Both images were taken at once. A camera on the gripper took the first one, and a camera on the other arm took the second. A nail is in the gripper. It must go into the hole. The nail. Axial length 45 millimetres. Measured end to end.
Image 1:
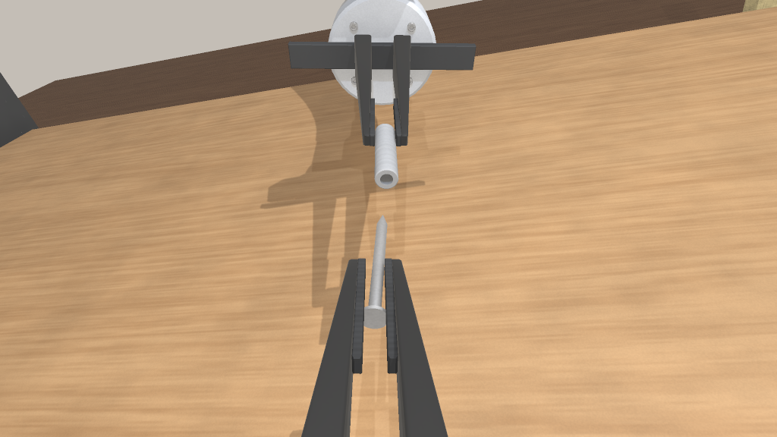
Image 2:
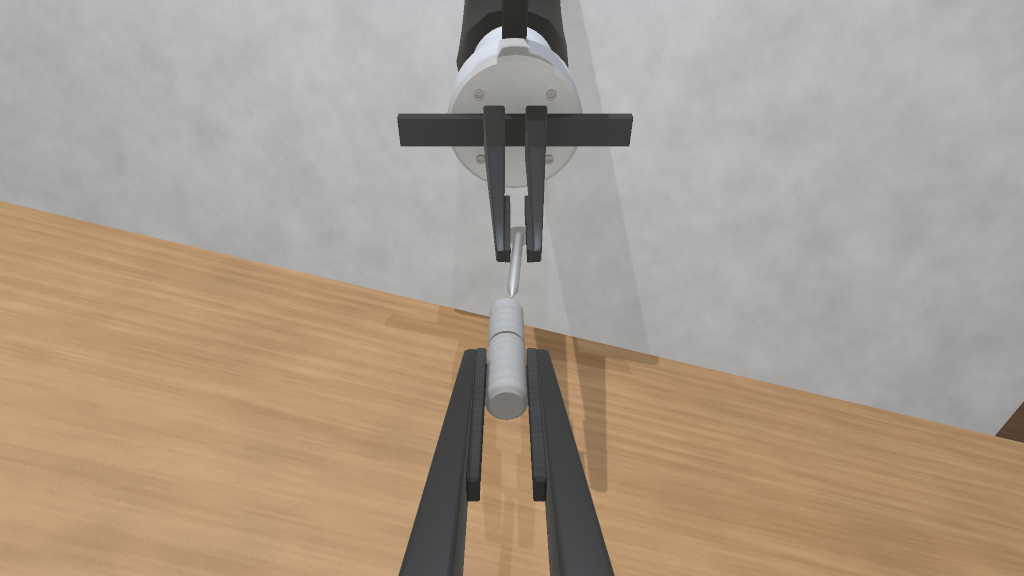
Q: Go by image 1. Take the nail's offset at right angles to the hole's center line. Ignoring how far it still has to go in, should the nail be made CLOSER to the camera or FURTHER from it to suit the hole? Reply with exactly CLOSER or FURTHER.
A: CLOSER

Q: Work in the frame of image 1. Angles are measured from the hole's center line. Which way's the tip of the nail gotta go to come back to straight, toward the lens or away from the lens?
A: Toward
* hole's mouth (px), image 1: [386, 179]
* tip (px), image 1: [382, 215]
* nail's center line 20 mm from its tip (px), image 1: [379, 254]
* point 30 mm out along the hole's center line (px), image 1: [388, 232]
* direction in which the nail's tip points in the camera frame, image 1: [0.05, -0.58, 0.81]
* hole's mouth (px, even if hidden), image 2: [506, 312]
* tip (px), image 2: [511, 297]
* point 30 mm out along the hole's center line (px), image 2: [506, 264]
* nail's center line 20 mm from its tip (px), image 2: [515, 266]
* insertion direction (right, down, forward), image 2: [0.00, 0.45, -0.89]
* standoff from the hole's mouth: 16 mm
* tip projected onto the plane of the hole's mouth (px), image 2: [512, 326]
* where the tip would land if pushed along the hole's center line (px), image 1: [382, 189]
